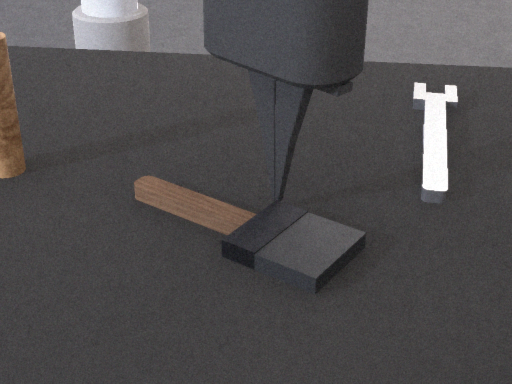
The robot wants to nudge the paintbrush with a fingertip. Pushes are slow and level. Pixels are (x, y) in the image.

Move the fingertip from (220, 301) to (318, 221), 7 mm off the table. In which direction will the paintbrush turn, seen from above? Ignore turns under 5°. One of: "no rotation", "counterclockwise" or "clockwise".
counterclockwise
